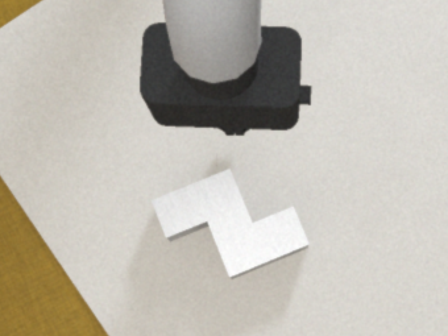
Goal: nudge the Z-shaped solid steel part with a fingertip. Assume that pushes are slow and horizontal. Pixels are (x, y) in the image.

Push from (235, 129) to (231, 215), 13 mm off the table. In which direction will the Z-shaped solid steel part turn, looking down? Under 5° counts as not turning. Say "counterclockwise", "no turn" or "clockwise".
no turn
